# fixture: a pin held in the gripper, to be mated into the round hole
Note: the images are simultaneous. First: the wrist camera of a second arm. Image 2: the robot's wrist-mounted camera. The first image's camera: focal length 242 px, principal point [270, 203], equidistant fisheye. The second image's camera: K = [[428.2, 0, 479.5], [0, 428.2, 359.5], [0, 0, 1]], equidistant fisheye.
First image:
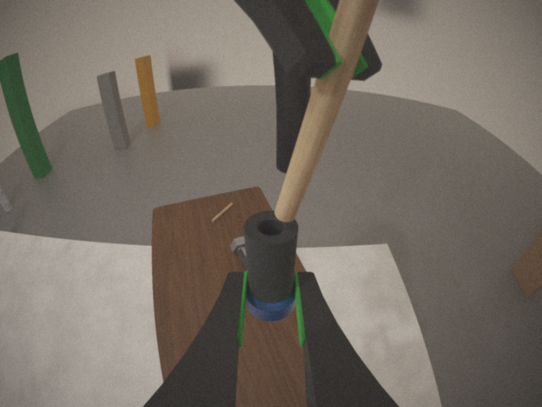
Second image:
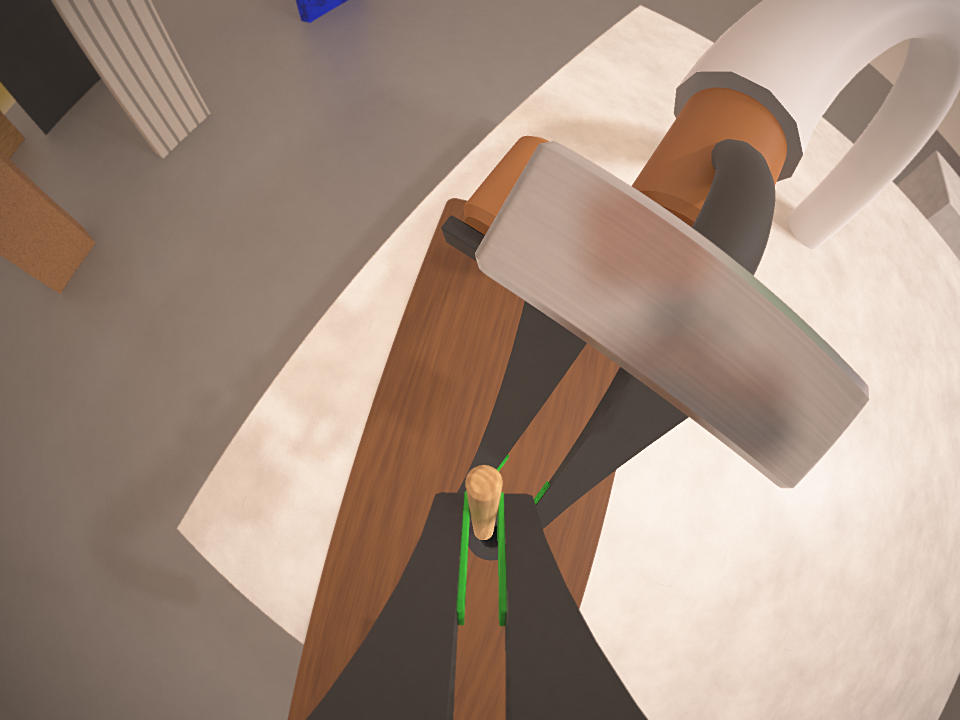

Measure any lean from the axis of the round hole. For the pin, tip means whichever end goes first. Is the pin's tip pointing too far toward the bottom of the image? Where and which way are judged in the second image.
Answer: Yes
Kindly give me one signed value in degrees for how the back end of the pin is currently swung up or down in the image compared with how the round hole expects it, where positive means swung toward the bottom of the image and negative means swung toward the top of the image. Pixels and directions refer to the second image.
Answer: -19°
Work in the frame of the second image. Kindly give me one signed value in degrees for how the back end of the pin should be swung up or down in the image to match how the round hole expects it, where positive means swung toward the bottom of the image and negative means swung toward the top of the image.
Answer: +19°
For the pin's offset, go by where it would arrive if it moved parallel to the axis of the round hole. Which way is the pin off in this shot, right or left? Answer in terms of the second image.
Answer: It's off to the left.
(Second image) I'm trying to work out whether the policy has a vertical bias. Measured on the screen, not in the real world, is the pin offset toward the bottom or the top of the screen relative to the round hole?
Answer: Top
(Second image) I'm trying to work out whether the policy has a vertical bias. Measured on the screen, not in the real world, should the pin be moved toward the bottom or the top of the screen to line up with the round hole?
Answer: Bottom
